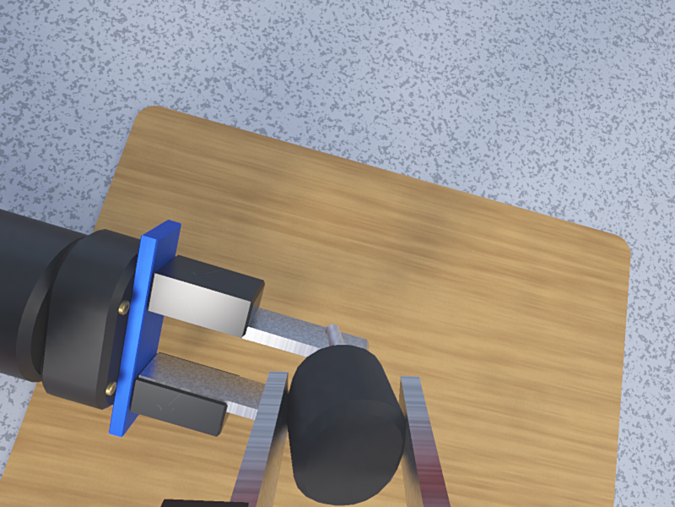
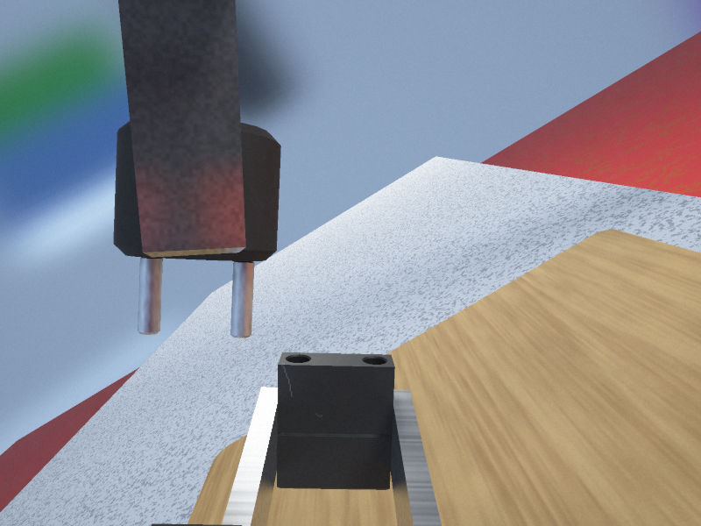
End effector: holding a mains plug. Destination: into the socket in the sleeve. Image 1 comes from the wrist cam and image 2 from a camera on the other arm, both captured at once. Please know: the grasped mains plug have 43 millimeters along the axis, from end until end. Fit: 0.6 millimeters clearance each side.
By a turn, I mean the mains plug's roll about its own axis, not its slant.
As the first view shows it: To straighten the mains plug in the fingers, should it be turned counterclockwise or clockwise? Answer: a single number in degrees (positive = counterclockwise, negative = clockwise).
14
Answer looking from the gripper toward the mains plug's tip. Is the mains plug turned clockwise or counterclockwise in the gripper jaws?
clockwise
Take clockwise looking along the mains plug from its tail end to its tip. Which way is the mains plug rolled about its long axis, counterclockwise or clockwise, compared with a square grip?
clockwise
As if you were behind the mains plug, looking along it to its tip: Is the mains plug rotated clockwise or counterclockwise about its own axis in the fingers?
clockwise
